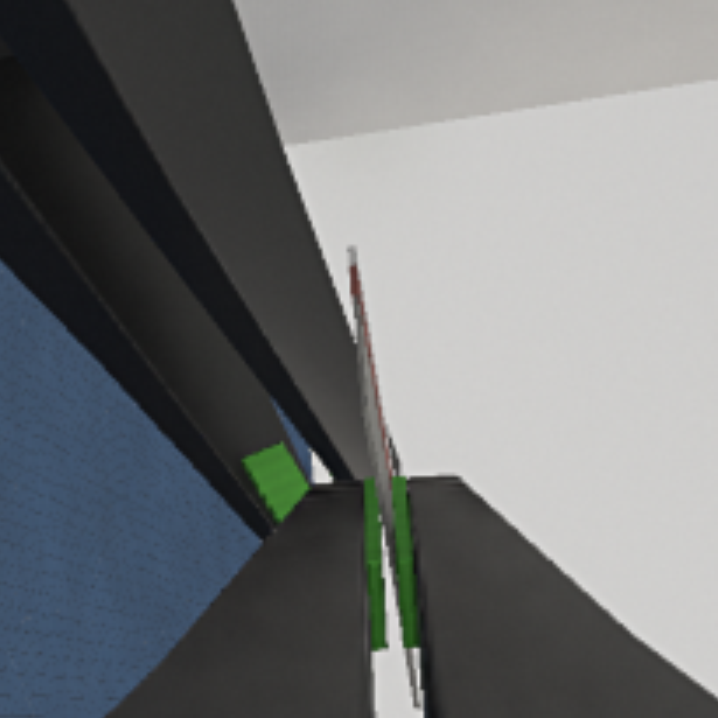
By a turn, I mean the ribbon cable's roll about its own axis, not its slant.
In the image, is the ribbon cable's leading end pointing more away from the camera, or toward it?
Away
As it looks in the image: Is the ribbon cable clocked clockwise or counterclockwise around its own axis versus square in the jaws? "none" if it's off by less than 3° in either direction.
Counterclockwise
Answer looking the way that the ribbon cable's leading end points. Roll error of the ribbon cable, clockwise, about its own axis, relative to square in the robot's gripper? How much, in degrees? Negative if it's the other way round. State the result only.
-5.4
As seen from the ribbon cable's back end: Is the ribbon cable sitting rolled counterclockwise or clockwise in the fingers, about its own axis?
Counterclockwise
